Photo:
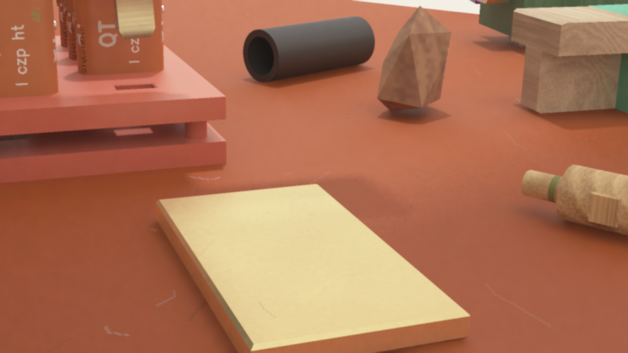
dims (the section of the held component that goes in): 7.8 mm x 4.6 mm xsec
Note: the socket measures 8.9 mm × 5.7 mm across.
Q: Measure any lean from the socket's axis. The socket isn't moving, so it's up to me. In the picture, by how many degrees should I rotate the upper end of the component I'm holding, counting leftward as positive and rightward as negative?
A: -3°
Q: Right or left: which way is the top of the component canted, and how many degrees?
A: Left, 3 degrees
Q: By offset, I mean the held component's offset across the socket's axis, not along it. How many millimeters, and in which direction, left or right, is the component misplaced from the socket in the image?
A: 1 mm, right
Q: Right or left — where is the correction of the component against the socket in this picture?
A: Left
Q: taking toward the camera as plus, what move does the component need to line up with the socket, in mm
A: -5 mm
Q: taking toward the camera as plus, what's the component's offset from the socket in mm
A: +5 mm
